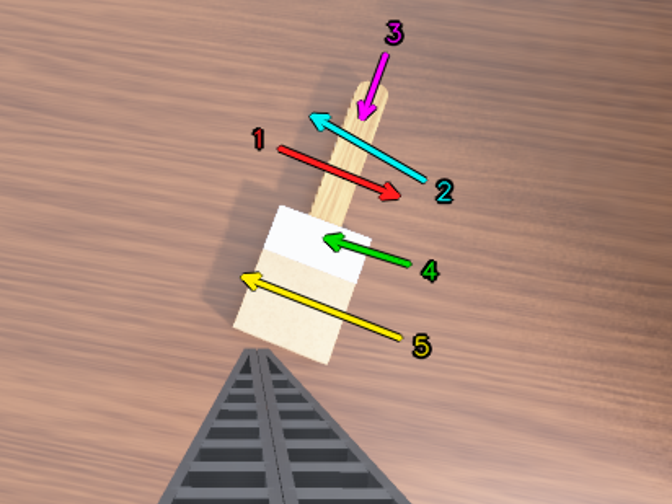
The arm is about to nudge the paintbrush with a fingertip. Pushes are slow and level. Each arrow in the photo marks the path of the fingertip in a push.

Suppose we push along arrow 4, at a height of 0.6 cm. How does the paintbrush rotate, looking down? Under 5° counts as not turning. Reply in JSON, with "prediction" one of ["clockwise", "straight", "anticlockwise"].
{"prediction": "straight"}
